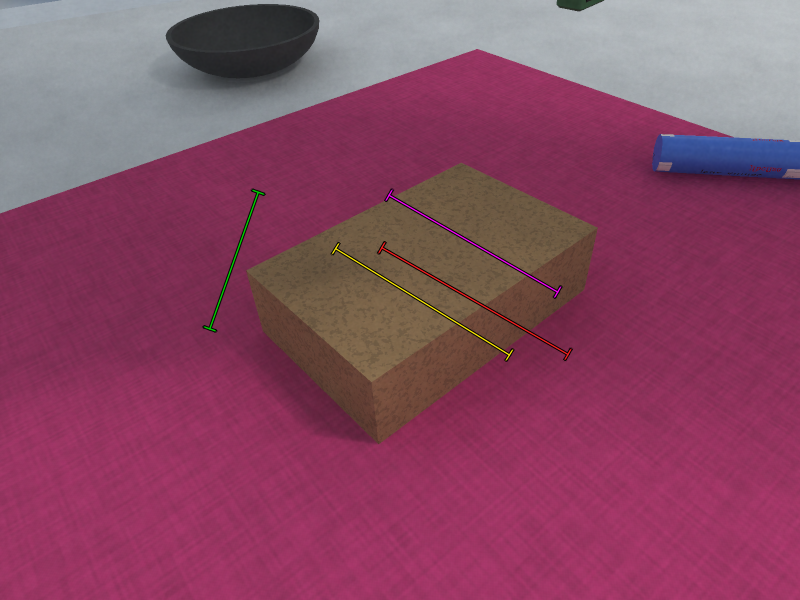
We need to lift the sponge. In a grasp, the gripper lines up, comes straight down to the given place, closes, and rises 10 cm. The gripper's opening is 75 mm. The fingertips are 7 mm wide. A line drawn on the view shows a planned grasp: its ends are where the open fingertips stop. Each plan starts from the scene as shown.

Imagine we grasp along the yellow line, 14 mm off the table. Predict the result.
It's held firmly, and lifts cleanly.

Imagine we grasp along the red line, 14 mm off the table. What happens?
A finger hits the sponge on the way in.

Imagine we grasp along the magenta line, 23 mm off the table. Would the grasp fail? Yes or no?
No
